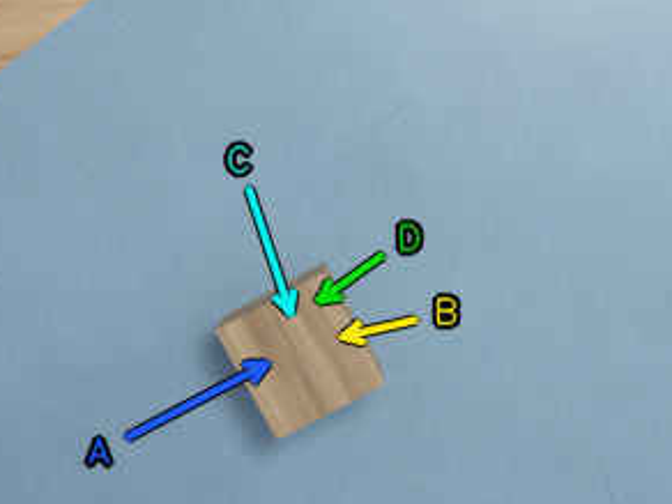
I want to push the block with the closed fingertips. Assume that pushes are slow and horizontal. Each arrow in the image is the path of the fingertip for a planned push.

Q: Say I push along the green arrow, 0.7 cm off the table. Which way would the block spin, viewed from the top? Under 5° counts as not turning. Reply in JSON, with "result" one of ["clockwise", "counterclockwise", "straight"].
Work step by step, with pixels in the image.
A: The push goes from (381, 256) to (319, 300).
In the image, it goes mostly left.
The center of mass is at (301, 349).
The push's line passes above the center of mass.
Pushing left, above the center of mass, turns it counterclockwise.
Answer: {"result": "counterclockwise"}
